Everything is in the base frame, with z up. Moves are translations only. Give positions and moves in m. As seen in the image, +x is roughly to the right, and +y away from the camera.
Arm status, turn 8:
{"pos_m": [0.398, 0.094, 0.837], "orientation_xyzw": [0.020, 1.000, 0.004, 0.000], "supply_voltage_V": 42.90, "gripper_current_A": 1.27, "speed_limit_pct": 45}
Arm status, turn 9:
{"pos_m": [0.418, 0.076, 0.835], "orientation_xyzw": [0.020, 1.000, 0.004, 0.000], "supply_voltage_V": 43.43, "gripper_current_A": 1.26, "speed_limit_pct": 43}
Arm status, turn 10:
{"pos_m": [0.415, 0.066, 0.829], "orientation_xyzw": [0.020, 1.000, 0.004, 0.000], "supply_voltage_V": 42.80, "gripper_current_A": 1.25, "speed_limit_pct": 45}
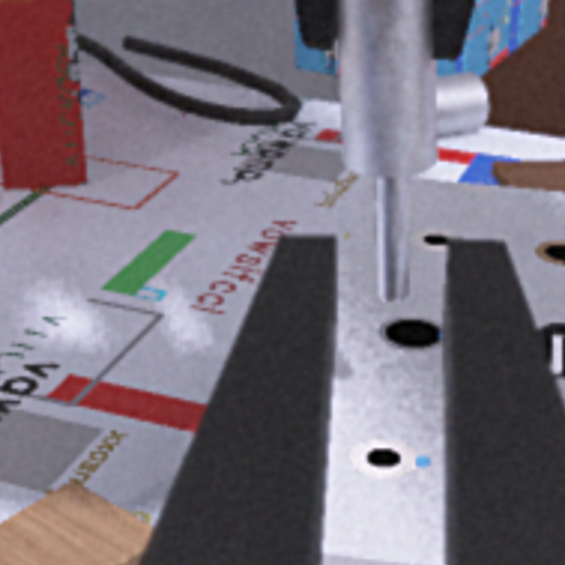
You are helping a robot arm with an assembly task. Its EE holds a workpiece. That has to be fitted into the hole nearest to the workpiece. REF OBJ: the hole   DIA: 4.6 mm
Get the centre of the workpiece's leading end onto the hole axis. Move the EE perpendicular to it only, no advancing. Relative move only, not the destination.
[0.000, -0.003, 0.000]
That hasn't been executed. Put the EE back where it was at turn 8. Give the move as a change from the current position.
[-0.017, 0.028, 0.008]
